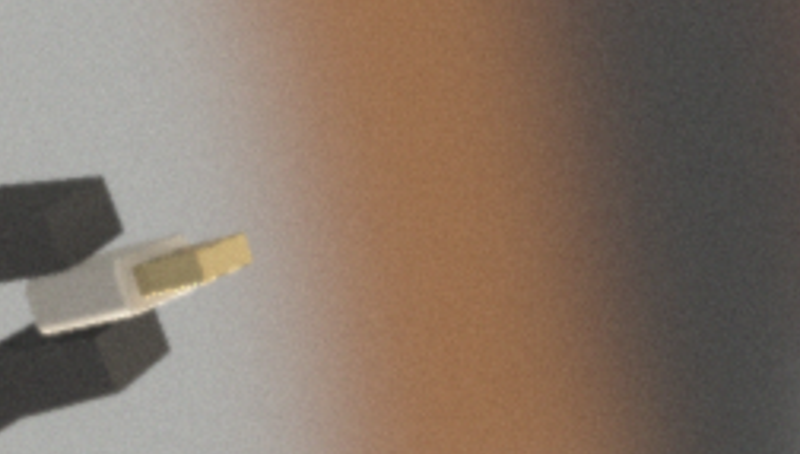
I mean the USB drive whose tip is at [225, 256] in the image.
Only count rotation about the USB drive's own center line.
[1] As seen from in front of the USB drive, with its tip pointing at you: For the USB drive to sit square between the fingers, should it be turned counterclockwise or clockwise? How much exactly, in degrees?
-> counterclockwise, 9°
